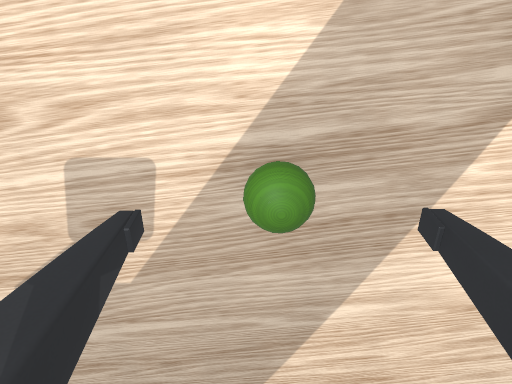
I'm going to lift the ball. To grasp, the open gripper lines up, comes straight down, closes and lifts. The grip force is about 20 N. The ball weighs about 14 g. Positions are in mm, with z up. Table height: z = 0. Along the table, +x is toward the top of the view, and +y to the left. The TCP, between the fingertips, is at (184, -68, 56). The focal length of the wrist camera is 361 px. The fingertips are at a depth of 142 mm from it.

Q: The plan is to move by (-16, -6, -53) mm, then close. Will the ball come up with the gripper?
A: Yes.

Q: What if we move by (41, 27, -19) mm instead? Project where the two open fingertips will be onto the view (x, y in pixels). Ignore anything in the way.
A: (71, 103) and (351, 102)

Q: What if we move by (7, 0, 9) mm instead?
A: (133, 215) and (433, 213)
